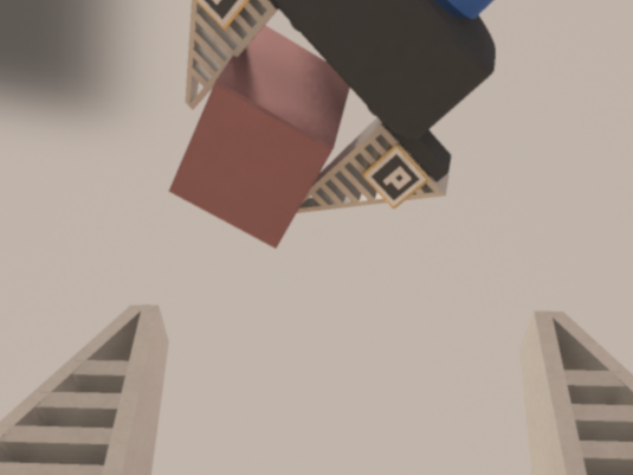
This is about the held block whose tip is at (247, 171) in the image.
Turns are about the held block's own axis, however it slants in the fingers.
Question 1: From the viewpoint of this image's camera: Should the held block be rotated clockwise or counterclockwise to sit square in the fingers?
Clockwise
